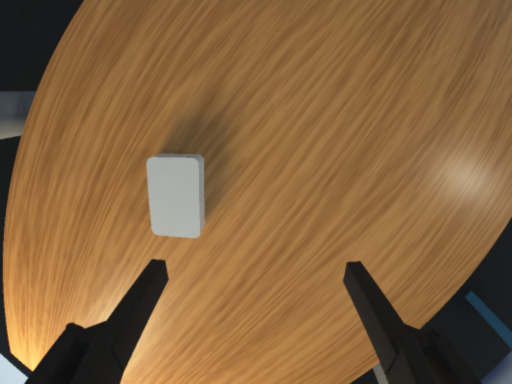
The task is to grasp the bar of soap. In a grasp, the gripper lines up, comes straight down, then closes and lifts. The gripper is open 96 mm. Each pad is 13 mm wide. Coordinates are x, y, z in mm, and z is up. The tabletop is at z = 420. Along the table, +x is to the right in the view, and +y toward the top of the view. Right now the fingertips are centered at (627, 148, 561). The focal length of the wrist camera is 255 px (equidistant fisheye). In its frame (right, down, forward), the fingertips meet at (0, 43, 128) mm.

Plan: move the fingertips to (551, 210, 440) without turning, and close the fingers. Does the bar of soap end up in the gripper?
No

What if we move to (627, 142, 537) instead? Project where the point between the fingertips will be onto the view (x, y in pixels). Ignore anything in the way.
(256, 260)

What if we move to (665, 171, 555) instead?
(329, 229)

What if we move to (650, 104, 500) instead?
(285, 275)

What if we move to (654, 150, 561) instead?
(308, 270)

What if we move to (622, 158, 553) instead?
(247, 250)

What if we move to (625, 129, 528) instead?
(254, 270)

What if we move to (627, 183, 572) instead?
(255, 222)

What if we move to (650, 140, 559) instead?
(298, 284)
